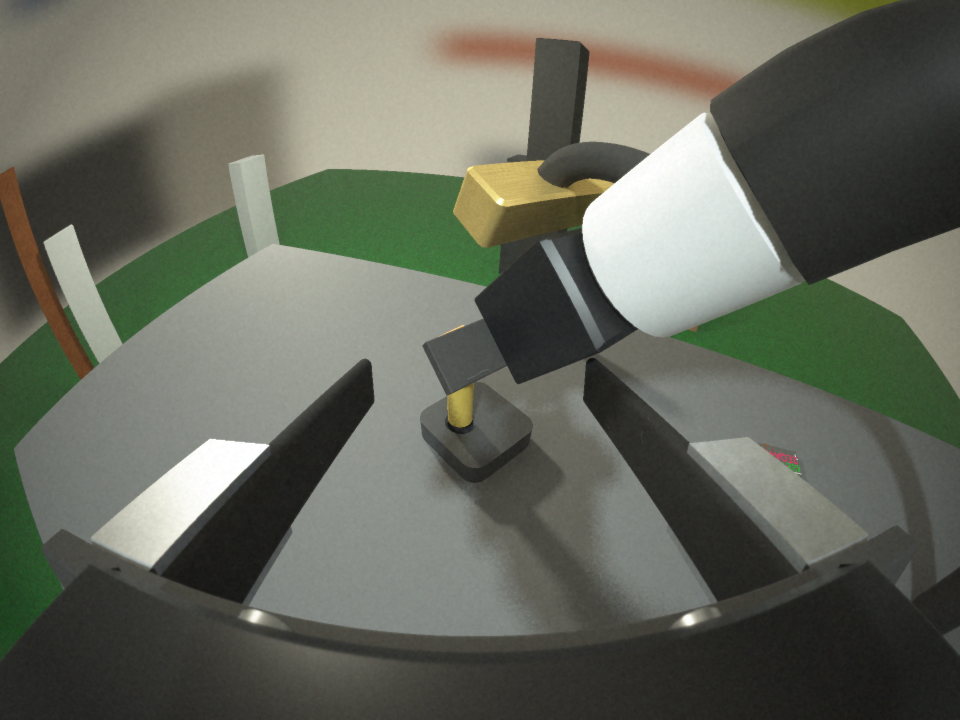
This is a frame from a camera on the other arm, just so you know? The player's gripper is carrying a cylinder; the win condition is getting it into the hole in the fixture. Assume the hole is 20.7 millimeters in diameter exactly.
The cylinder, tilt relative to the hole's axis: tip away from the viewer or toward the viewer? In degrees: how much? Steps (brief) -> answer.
If it were straight, the cylinder would be seen about 41° from end-on
It's seen about 41° from end-on
Its top leans 41 - 41 = 0°
Answer: 0°
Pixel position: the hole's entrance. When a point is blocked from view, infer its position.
(460, 421)
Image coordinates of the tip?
(460, 419)
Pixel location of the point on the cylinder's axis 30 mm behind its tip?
(460, 392)
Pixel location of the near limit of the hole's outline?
(460, 432)
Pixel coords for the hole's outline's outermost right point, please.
(473, 422)
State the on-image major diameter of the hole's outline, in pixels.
26 px
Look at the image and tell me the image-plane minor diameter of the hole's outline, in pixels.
20 px
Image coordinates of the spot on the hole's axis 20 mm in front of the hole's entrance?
(460, 404)
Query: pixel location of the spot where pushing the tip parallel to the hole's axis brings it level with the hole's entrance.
(460, 422)
